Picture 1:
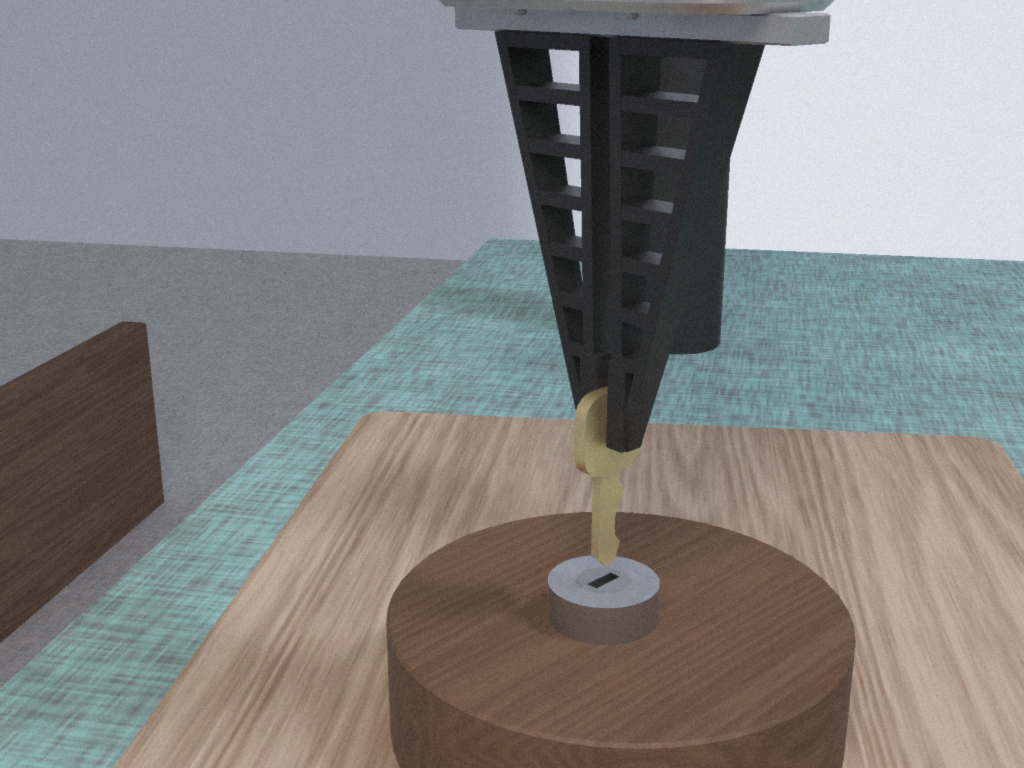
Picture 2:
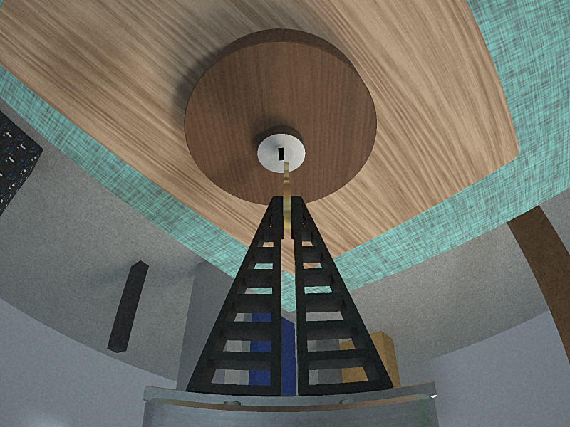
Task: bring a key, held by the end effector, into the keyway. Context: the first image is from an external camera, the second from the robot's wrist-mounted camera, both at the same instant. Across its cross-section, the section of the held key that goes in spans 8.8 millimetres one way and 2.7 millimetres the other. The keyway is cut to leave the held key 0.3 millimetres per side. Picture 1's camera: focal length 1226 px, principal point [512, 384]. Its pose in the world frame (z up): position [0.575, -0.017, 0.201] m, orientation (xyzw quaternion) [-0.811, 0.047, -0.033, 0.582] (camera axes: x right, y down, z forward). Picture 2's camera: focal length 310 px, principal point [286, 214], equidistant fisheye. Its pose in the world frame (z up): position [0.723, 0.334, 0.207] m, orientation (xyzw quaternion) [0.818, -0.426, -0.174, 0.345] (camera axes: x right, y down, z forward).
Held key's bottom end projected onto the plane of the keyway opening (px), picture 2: [286, 157]
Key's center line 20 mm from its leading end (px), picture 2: [286, 184]

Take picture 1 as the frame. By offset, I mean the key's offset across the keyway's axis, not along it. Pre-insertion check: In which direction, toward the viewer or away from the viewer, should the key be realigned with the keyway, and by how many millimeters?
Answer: Away from the viewer, 3.9 mm
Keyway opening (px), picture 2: [281, 154]
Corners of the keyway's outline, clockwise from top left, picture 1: [586, 584], [610, 572], [620, 576], [596, 588]
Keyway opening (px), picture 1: [603, 580]
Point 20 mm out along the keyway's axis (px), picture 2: [281, 173]
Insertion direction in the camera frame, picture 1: [0.00, 0.95, 0.32]
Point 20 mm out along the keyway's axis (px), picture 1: [605, 512]
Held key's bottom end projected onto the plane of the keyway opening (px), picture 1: [605, 587]
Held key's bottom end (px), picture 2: [286, 163]

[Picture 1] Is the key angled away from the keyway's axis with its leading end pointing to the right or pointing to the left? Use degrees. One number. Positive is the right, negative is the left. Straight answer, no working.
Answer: 0
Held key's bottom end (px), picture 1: [606, 562]
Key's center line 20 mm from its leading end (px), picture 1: [608, 493]

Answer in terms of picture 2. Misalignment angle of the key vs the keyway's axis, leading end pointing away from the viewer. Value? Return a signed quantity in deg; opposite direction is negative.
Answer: 0
